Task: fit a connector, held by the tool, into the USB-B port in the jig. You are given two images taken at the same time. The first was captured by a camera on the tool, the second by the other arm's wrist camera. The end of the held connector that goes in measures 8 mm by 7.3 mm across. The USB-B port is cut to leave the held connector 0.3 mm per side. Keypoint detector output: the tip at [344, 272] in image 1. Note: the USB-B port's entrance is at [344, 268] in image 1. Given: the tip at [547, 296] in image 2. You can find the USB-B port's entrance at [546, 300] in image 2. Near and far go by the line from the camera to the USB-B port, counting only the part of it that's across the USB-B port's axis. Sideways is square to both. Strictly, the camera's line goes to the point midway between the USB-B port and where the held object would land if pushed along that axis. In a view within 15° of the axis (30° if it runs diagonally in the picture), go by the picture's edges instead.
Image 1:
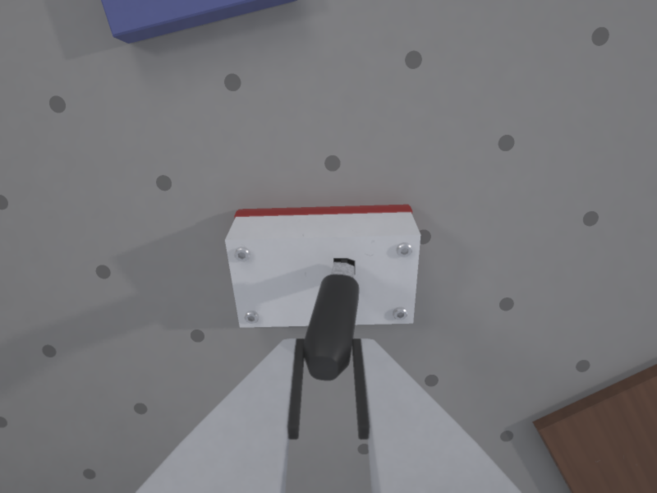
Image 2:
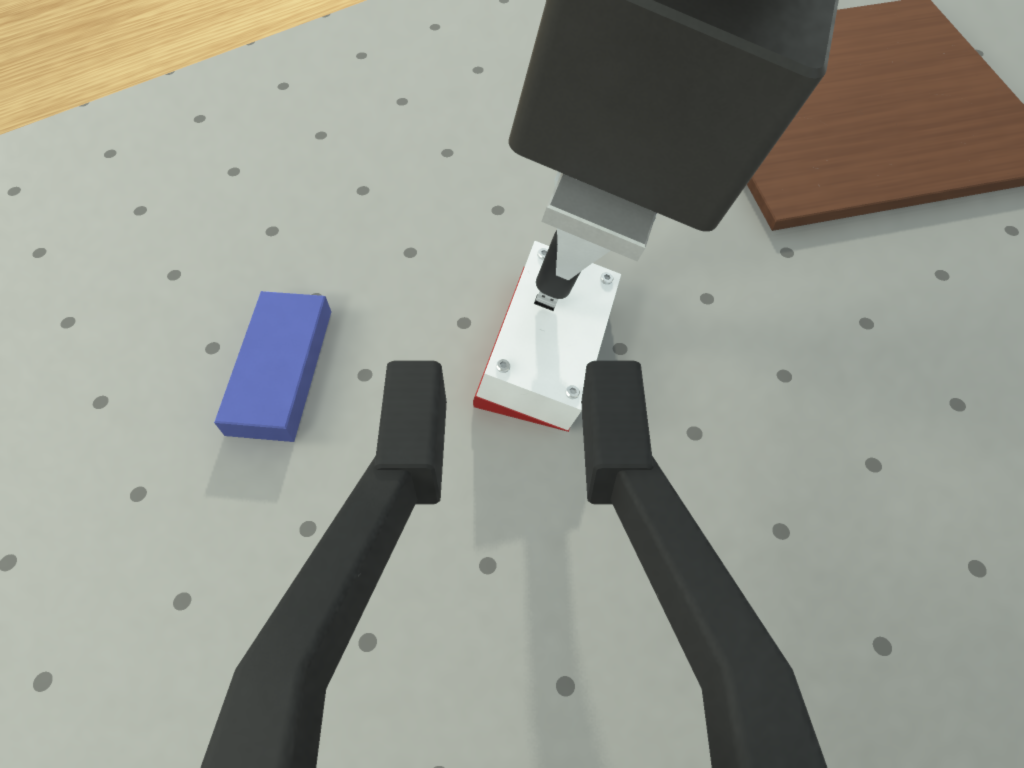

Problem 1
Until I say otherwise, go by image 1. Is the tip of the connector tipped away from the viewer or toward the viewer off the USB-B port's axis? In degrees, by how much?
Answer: Away, 0.7°
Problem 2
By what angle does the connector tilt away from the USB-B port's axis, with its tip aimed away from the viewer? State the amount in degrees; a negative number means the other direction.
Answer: 0.7
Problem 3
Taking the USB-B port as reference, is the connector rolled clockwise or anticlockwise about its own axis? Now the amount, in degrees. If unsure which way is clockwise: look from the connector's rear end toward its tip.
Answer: Clockwise, 1.7°
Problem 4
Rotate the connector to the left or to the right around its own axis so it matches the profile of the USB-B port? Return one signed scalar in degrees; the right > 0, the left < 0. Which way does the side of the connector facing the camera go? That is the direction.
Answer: -1.7
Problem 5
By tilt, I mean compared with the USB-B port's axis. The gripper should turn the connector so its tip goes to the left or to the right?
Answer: So the tip goes to the left.
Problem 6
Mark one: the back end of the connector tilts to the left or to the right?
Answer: left
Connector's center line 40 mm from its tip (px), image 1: [327, 349]
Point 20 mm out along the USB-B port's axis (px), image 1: [346, 300]
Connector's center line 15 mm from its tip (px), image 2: [555, 279]
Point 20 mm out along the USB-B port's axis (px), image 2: [559, 271]
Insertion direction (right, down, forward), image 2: [-0.21, 0.44, 0.87]
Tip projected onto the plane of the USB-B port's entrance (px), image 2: [546, 300]
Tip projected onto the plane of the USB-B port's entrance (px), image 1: [343, 268]
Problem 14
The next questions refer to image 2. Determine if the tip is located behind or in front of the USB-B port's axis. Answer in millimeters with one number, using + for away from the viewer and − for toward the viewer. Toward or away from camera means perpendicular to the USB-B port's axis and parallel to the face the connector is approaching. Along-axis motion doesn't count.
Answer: -0.2
